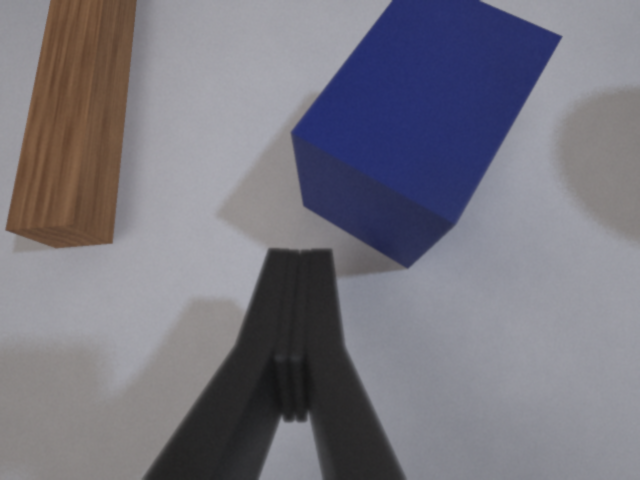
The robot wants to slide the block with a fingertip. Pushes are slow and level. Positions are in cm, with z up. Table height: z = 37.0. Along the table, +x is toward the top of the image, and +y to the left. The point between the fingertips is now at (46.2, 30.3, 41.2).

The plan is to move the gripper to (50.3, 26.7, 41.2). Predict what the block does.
It slides, and turns counterclockwise by about 20° (seen from above).

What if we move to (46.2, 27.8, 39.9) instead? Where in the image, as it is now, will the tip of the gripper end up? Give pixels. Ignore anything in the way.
(393, 290)

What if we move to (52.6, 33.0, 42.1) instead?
(208, 50)

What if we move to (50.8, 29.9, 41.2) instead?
(317, 123)

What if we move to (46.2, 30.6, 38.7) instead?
(297, 296)

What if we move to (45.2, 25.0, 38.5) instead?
(478, 331)

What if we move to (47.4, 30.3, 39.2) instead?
(306, 258)
